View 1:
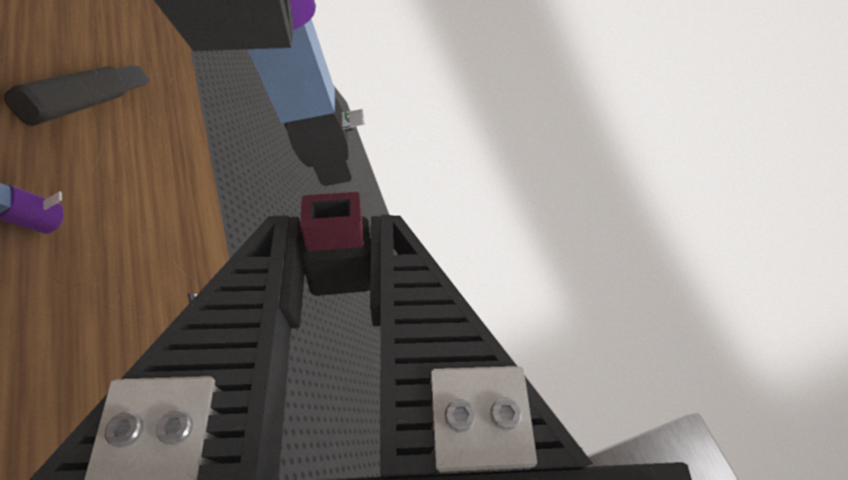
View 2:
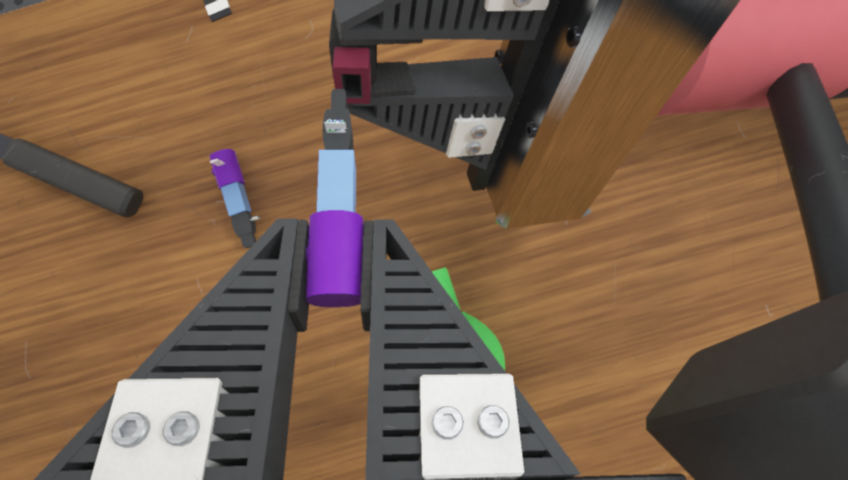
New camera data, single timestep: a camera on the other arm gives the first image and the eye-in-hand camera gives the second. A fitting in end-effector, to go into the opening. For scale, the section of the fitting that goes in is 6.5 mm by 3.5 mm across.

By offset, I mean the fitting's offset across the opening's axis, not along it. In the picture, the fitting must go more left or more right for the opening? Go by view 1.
More left
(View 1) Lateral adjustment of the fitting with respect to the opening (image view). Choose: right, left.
Left
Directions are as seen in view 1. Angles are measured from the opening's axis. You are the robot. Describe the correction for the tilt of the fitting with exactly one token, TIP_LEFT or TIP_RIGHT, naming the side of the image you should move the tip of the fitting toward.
TIP_LEFT
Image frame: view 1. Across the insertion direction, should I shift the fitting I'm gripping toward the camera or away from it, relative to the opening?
I should shift it toward the camera.
